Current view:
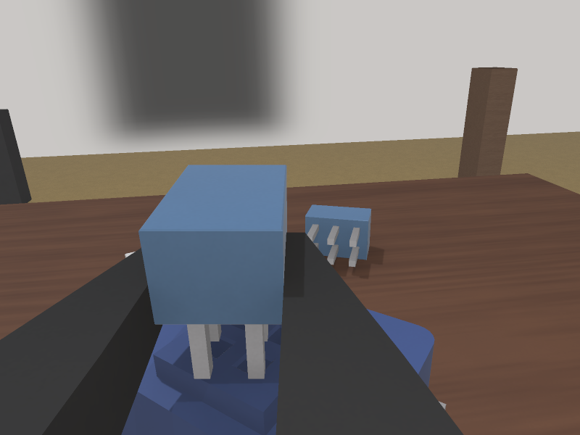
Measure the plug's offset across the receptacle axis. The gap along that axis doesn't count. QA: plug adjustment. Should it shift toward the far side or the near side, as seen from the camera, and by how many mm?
Far side, 4.2 mm

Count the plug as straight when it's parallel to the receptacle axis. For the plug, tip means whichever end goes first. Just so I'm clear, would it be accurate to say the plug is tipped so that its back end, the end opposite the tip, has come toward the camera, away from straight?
Yes

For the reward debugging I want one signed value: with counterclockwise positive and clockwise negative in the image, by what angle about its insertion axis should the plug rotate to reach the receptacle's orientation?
-33°

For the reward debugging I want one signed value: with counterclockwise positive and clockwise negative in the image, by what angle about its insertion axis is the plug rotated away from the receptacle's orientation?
33°

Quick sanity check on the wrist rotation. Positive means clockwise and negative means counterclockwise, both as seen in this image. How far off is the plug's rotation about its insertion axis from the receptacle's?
-33°

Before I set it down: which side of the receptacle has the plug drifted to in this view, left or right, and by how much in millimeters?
Left, 7.1 millimeters

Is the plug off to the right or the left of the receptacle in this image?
The left
